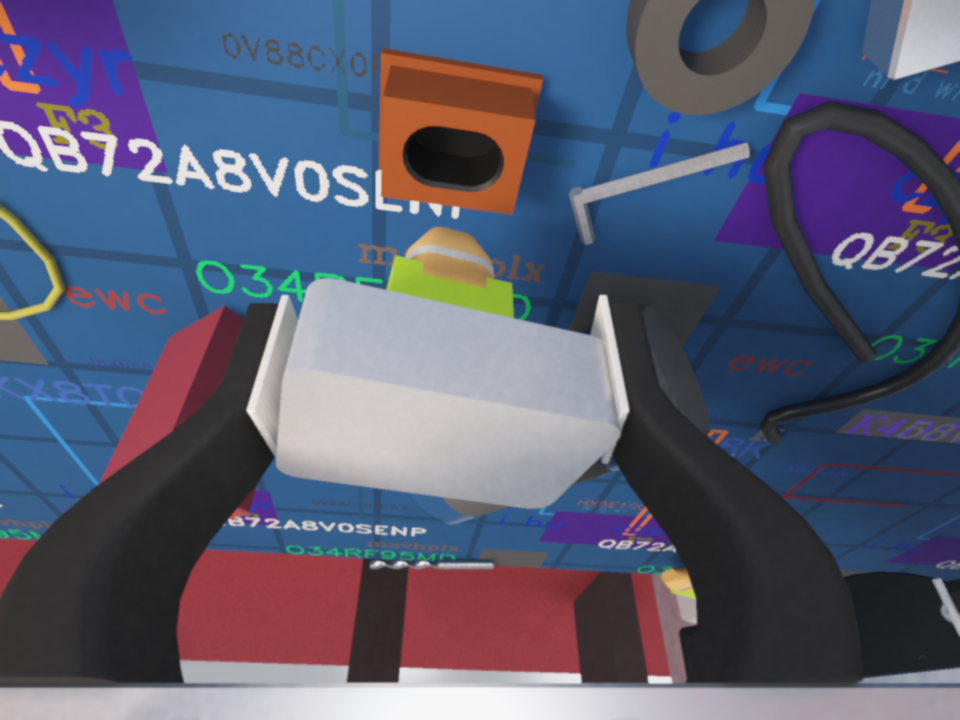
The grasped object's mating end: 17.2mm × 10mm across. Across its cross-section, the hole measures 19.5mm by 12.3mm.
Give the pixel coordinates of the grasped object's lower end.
(451, 241)
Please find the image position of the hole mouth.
(453, 160)
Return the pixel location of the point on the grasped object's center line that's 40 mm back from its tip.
(442, 409)
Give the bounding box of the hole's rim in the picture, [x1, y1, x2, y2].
[407, 130, 499, 188]
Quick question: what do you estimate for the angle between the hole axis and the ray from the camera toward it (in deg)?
31°
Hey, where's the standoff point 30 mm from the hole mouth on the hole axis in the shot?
(447, 253)
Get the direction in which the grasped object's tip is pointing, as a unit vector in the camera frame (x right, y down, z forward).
[0.00, -0.79, 0.62]
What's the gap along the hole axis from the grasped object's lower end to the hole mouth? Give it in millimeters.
17 mm
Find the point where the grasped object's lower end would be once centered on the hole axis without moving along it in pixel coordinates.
(450, 208)
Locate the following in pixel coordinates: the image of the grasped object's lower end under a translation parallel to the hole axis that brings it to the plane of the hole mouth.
(453, 193)
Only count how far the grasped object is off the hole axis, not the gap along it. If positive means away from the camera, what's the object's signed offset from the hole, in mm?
+8 mm
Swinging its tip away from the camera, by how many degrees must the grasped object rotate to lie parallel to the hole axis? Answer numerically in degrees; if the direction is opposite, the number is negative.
2
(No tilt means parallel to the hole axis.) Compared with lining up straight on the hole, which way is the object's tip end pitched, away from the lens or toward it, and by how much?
Toward the lens, 2°
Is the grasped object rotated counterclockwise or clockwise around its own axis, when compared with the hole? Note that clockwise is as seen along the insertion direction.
Clockwise
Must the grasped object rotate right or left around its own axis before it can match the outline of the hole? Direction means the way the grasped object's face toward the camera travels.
Left
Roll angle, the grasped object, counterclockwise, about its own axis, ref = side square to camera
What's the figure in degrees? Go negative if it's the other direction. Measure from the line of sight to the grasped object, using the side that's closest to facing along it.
-13
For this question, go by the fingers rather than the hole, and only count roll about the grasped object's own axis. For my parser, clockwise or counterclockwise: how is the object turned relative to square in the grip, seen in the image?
clockwise
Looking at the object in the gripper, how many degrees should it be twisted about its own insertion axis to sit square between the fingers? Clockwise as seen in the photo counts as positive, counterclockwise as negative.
-18°
